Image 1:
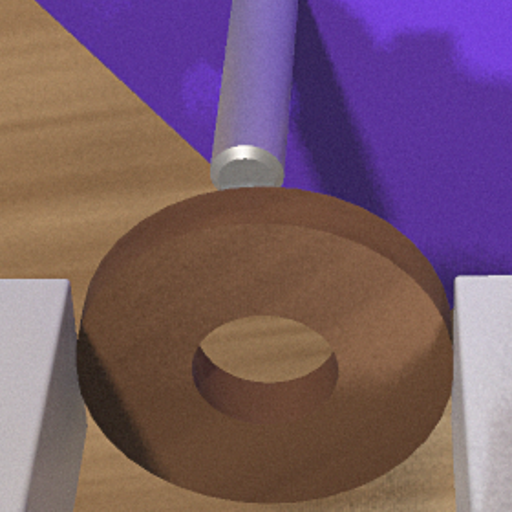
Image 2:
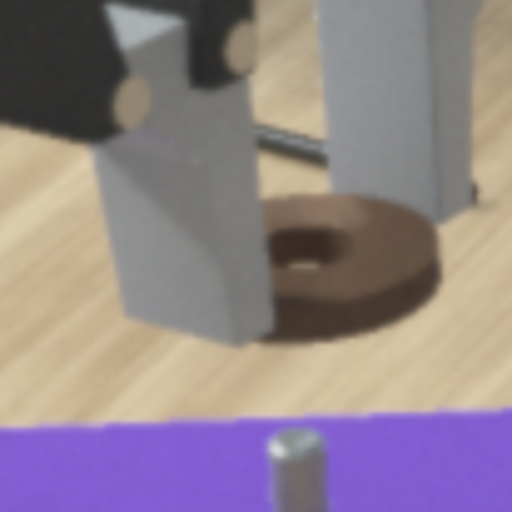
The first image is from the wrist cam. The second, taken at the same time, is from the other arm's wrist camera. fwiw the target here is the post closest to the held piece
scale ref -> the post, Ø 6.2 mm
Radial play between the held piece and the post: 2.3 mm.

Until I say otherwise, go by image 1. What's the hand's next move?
Tilt the held piece's back end 3.1° away from the camera, pivoting on its leading end. Shift the held piece 3 mm left. Then slide it straight on.
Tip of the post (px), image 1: (246, 180)
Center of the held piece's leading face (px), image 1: (267, 329)
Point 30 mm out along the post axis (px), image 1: (216, 464)
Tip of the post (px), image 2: (297, 438)
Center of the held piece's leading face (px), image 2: (307, 286)
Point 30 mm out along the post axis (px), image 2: (281, 177)
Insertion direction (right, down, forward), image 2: [0.03, 0.81, 0.59]
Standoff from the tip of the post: 17 mm
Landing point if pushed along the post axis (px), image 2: (315, 428)
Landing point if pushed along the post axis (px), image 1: (279, 183)

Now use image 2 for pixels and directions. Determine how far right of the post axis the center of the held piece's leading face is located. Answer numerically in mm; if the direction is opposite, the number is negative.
2

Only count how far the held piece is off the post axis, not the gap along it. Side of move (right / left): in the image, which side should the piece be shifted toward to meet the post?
Left
